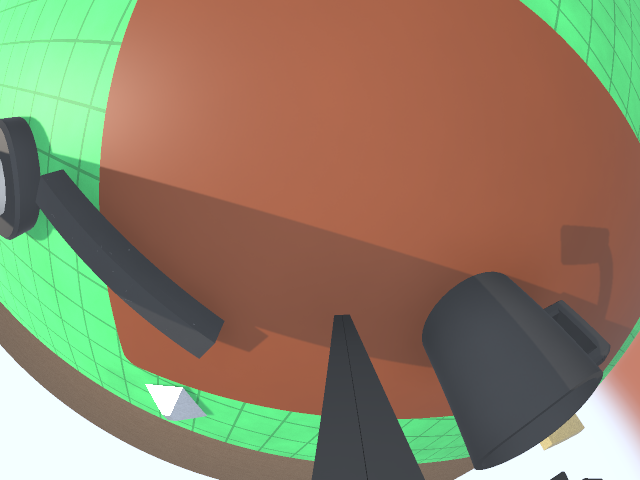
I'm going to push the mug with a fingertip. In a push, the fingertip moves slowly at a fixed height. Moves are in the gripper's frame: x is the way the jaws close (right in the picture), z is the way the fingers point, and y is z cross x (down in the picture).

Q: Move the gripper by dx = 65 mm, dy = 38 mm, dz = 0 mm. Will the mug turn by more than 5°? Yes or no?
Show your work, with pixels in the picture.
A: The push goes from [341, 321] to [446, 358].
In the picture, it goes mostly right.
The center of mass is at [509, 356]. Projected to the push's height, it's at [490, 330].
The push's line passes below the center of mass.
Pushing right, below the center of mass, turns it counterclockwise.
Answer: Yes

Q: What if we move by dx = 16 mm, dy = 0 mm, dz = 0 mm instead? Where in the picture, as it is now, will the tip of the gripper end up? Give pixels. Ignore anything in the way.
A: [374, 319]
